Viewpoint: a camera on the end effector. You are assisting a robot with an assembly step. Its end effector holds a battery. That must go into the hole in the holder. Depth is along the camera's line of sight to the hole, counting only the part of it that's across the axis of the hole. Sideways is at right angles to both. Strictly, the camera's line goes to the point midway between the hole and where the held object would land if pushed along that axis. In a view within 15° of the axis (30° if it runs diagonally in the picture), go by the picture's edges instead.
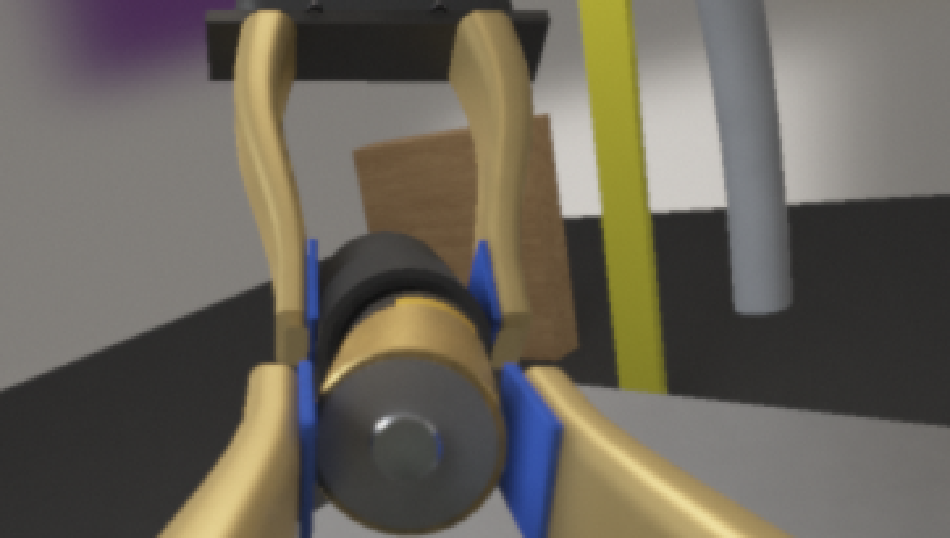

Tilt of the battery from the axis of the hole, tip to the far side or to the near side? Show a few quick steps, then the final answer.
Tip at (412, 362)
50 mm back along its center line: (405, 446)
If it were straight, that would be at (462, 476)
The difference has a component of 47.0 px to the near side
At about 6.97 px/mm, that's 47.0 / 6.97 = 6.7 mm
Its rear end leans asin(6.7 / 50) = 8° that way, so its tip points to the far side
Answer: Far side
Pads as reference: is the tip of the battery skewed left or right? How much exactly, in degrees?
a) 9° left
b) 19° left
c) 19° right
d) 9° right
d
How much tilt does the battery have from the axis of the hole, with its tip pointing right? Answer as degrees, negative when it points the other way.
6
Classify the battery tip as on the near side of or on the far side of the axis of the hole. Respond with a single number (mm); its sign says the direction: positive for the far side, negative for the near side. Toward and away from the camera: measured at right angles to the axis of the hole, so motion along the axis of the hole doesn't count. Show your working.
Tip at (412, 362), hole at (404, 354)
Gap along the axis ≈ 11.8 mm
Pushed straight in, it lands at (405, 344)
Its miss has a component of 9.3 px to the near side
Scale that way ≈ 4.83 px/mm
Offset = 9.3 / 4.83 = 1.9 mm
Answer: -1.9
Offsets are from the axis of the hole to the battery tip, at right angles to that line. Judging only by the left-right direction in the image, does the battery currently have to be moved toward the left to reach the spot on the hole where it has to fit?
Yes
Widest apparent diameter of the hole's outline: 136 px
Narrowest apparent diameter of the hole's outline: 126 px
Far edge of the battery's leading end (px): (438, 425)
